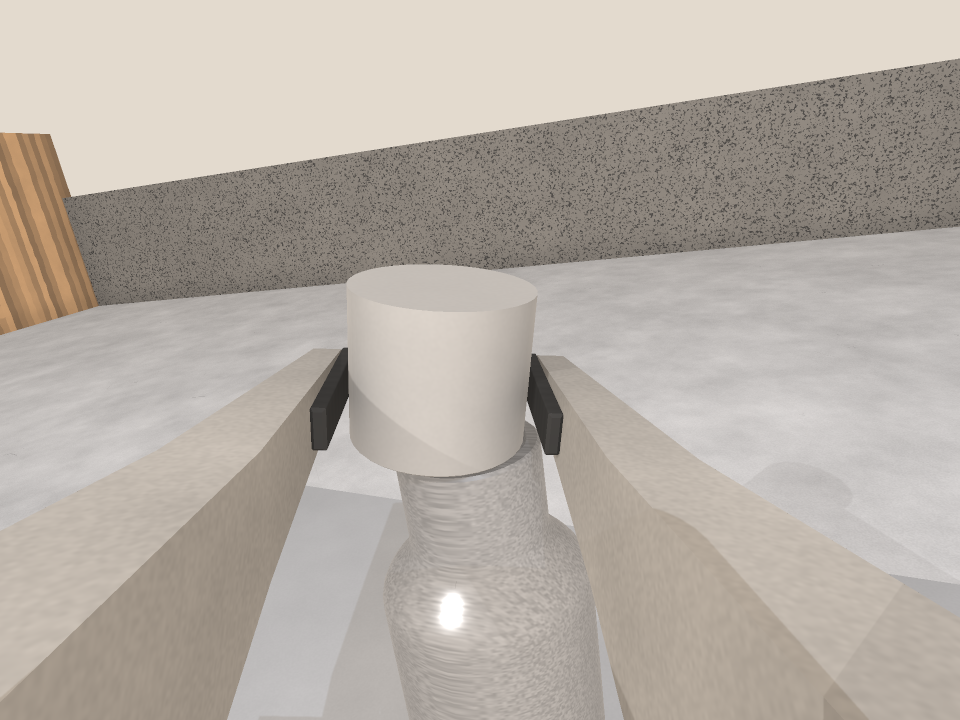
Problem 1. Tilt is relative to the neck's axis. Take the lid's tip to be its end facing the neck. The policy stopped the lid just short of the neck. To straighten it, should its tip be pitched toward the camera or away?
Its tip should be pitched toward the camera.
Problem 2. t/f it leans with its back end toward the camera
true
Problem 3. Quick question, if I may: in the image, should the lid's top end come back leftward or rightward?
It should come back 11° leftward.
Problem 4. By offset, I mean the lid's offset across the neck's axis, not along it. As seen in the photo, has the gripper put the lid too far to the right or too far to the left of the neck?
It has put it too far to the left.
